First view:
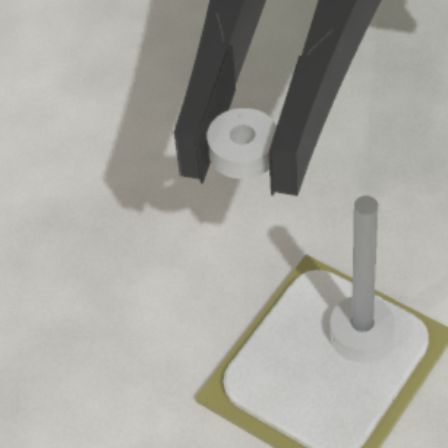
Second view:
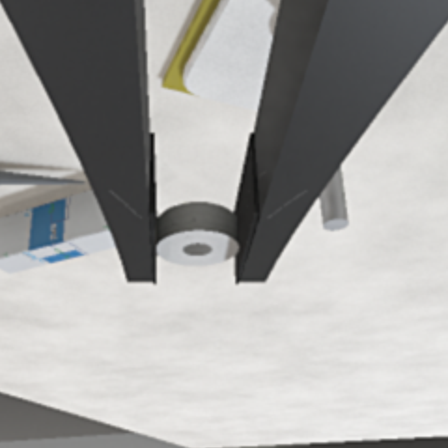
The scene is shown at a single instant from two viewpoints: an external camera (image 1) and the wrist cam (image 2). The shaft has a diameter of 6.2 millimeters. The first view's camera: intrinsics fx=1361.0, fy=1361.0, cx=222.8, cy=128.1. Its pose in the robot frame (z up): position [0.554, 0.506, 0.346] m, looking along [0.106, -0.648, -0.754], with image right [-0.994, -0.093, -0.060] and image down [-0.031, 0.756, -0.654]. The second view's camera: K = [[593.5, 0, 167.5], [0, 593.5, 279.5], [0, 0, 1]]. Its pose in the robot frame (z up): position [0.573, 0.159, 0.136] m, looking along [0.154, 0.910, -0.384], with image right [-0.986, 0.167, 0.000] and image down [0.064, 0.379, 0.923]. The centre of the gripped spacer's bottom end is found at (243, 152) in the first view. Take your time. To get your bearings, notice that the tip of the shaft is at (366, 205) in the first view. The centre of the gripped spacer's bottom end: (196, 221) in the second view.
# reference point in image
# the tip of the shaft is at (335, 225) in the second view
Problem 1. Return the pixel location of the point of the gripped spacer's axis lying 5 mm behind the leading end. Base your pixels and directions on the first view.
(242, 140)
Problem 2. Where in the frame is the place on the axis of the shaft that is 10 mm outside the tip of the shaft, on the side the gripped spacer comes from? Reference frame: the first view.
(366, 180)
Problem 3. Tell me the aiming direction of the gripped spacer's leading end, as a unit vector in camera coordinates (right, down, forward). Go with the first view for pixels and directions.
[0.06, 0.65, 0.75]
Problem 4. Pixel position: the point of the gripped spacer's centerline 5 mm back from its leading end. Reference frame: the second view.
(197, 240)
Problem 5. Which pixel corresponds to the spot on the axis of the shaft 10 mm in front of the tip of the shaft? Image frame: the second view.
(340, 262)
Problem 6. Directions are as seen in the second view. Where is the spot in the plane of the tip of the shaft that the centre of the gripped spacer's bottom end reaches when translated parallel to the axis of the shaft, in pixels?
(196, 209)
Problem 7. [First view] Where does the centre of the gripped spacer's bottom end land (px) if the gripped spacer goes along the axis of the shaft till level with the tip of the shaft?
(244, 160)
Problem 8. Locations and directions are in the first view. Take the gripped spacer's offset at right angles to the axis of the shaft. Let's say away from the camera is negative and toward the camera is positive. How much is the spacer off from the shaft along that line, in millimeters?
-15.8 mm
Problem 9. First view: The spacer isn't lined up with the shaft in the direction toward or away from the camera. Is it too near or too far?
Too far
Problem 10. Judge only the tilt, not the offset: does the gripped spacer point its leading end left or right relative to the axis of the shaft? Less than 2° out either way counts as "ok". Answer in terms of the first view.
ok
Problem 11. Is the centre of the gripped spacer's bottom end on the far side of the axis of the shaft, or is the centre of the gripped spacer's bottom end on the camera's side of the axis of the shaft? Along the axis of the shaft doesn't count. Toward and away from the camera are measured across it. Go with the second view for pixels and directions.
camera's side
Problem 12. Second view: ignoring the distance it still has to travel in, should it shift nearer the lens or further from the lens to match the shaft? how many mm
further from the lens, 14.1 mm
